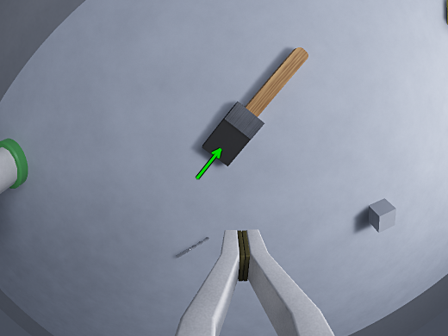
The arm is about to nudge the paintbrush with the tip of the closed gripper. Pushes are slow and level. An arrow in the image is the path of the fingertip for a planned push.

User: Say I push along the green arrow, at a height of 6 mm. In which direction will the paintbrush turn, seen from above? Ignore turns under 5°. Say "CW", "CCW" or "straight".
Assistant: straight
